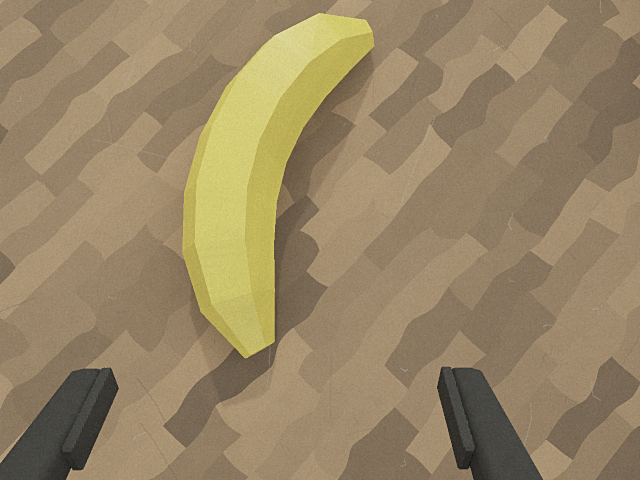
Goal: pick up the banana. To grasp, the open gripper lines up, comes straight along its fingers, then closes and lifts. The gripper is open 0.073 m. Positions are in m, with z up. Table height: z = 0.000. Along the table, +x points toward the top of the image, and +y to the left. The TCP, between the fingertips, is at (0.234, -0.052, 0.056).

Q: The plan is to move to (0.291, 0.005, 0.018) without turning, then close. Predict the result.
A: A finger hits the banana on the way in.

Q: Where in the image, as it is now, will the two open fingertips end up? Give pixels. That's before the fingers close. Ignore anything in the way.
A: (7, 189) and (228, 188)

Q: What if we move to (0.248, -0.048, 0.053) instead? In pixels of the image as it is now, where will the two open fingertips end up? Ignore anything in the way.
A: (107, 315) and (413, 314)

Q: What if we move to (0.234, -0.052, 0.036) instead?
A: (148, 370) and (420, 369)
